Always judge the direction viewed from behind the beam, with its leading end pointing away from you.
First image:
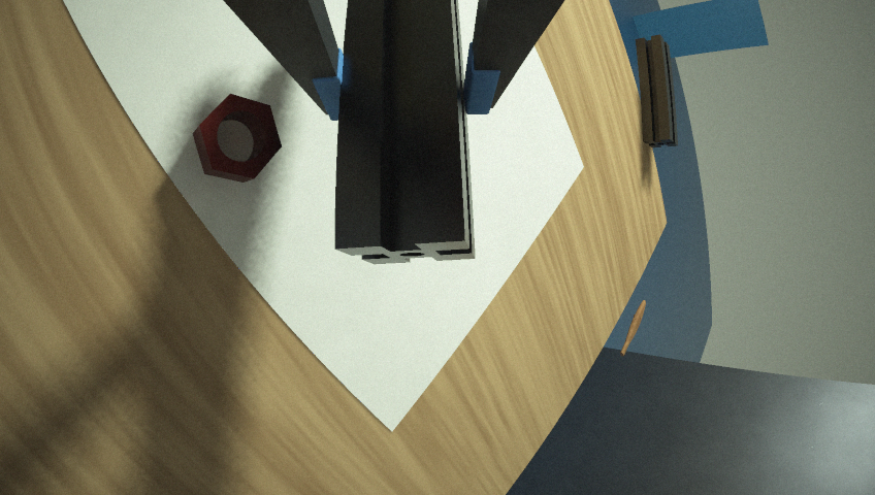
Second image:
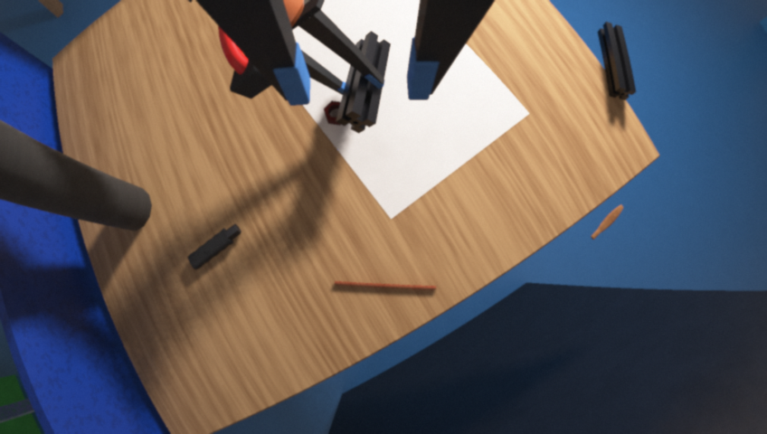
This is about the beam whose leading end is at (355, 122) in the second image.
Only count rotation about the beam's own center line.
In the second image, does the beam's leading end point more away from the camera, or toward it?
Toward

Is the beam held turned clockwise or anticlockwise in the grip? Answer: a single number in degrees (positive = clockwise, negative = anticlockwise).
10

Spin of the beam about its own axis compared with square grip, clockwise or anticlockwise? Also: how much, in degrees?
10° clockwise
